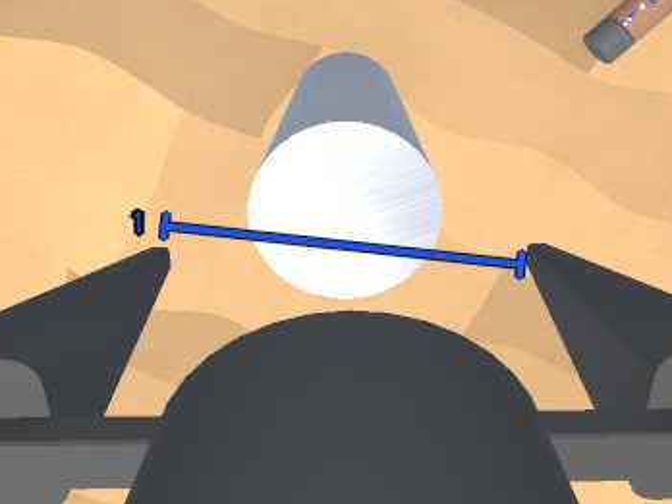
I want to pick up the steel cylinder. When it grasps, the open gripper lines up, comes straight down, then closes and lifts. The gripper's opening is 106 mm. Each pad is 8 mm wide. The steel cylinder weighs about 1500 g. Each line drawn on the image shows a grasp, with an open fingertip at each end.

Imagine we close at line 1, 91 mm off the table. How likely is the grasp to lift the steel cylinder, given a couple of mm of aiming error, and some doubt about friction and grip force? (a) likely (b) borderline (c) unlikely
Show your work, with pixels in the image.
Open fingertips: [164, 225] and [520, 264]
Way in: clear.
The fingers overlap it by 23 mm from their tips.
They meet a corner or a slope.
That's too steep for friction to hold.
Answer: c
